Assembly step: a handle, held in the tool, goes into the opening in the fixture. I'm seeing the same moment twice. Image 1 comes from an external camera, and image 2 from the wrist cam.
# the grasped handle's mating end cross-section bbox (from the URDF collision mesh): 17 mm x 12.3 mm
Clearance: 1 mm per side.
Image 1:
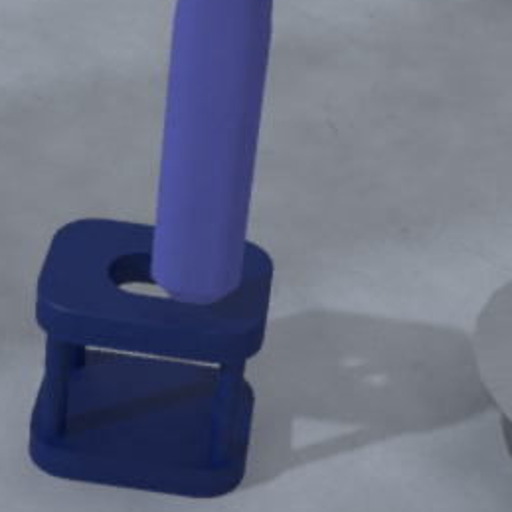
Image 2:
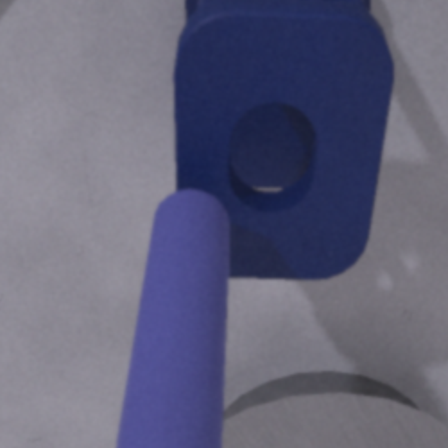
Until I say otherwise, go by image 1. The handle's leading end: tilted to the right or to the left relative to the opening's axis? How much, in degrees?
0°
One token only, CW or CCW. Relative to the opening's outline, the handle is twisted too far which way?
CCW
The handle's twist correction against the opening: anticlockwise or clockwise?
The twist correction is clockwise.
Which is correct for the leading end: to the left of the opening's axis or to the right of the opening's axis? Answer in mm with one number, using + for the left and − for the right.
-7.8
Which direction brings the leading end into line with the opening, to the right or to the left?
left
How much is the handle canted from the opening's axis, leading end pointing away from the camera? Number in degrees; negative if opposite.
0
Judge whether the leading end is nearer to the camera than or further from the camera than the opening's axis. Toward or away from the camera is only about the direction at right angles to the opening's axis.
nearer
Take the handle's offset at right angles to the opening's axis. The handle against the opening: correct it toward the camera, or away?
away
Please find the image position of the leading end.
[193, 291]
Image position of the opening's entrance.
[155, 274]
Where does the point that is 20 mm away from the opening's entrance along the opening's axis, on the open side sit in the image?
[163, 190]
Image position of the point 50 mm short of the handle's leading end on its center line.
[218, 59]
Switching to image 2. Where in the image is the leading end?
[193, 225]
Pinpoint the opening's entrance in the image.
[272, 160]
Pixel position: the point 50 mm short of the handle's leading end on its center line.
[172, 431]
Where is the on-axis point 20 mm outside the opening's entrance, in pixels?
[275, 222]
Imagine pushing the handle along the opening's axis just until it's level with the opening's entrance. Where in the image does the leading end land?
[194, 206]
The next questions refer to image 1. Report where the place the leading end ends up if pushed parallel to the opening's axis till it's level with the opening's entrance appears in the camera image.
[190, 318]
